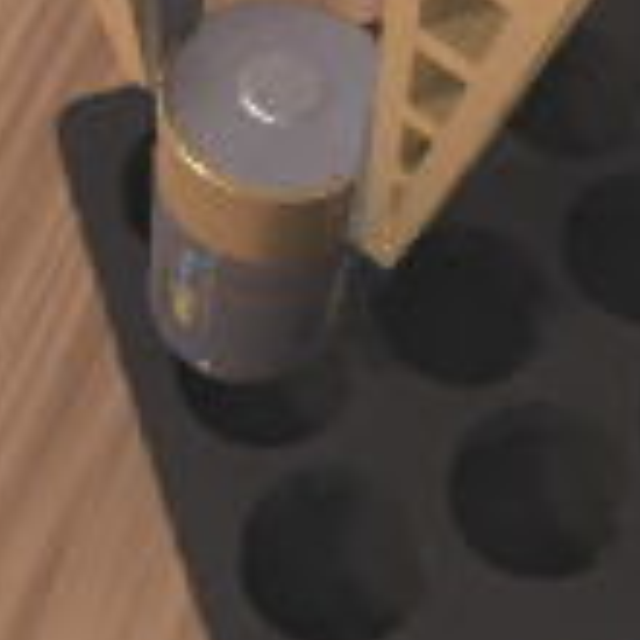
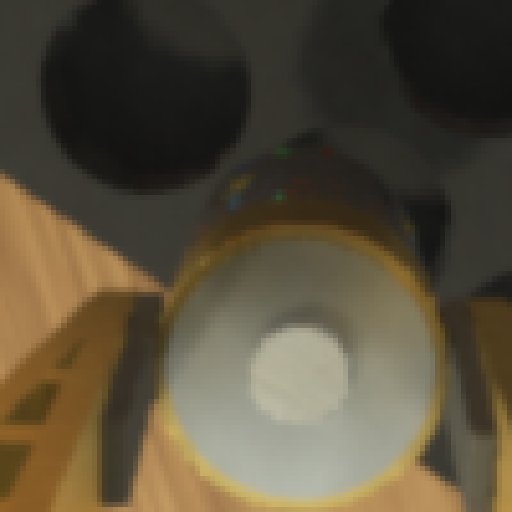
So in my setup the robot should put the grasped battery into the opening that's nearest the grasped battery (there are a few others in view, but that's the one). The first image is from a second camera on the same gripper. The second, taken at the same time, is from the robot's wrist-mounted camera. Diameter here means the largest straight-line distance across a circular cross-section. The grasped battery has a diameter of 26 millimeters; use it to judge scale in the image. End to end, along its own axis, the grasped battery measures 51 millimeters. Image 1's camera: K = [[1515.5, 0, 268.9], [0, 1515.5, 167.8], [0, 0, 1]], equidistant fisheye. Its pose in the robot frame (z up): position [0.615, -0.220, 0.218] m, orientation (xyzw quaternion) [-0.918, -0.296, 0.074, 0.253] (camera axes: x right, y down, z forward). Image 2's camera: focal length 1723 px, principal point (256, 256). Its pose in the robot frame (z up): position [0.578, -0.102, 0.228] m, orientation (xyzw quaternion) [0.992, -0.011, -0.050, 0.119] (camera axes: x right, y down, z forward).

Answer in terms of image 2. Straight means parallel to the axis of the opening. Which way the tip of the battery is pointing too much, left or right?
It points too much to the left.
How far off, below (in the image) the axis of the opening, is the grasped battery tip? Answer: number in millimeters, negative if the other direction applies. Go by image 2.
-0.4
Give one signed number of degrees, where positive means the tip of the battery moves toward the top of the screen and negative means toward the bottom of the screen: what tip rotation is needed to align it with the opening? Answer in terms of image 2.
2
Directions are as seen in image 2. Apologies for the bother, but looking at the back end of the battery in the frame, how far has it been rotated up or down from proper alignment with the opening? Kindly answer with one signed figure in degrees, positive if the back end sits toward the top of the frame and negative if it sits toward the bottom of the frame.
+2°
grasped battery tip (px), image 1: (245, 293)
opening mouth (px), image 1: (266, 361)
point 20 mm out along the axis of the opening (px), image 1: (268, 302)
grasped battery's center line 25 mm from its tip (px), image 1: (261, 204)
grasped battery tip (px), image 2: (303, 257)
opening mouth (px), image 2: (345, 229)
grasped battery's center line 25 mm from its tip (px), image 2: (302, 306)
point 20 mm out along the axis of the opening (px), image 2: (337, 269)
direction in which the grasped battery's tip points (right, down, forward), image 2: [0.03, -0.20, 0.98]
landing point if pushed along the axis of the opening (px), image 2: (312, 226)
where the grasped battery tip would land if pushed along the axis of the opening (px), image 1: (245, 343)
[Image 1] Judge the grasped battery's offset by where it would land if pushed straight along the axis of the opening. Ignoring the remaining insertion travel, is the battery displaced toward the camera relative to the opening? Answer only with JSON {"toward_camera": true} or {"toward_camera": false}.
{"toward_camera": false}
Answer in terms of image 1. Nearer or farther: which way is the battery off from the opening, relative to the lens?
Farther
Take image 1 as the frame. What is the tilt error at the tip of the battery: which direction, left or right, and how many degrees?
Left, 4°
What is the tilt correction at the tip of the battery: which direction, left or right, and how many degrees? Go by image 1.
Right, 4°
